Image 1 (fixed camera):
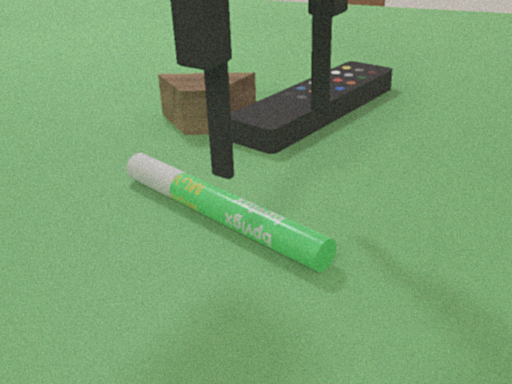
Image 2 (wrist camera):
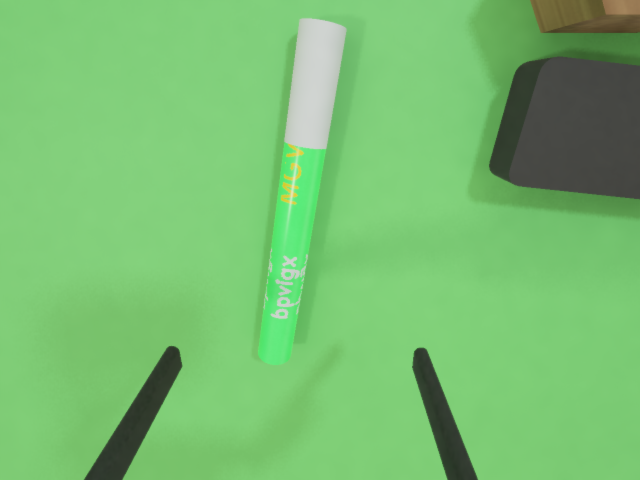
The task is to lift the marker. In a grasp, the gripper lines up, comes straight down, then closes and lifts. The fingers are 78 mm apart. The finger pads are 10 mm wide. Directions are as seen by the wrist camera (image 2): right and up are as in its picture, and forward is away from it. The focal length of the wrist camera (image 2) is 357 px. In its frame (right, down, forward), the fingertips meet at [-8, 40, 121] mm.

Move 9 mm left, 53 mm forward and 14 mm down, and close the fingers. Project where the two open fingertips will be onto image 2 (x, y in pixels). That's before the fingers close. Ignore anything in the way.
[206, 349] and [366, 351]

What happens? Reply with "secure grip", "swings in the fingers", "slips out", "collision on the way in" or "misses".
secure grip

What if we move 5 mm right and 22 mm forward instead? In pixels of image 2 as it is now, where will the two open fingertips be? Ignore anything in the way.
[216, 338] and [411, 339]

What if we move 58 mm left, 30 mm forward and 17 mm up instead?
[72, 293] and [256, 293]

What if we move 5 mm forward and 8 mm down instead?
[187, 372] and [408, 374]

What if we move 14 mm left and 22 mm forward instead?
[169, 338] and [363, 339]

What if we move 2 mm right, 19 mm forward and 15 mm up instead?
[205, 302] and [405, 303]

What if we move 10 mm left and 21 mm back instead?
[119, 381] and [397, 383]

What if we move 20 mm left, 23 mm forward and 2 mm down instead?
[154, 342] and [347, 344]
